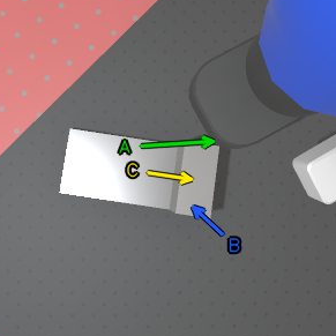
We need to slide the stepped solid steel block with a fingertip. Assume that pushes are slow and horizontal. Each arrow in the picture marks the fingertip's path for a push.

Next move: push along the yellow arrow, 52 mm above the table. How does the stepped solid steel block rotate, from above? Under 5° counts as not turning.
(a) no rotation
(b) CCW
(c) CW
a
